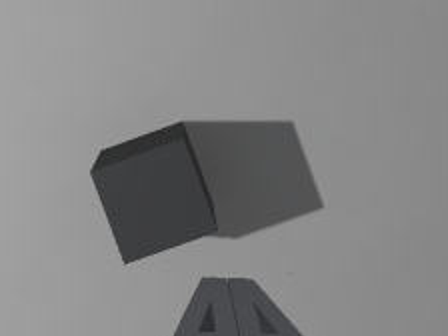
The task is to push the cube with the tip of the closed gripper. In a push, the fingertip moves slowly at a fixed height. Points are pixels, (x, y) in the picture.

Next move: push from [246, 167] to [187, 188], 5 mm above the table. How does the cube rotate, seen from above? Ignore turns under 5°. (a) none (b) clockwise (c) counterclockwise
b
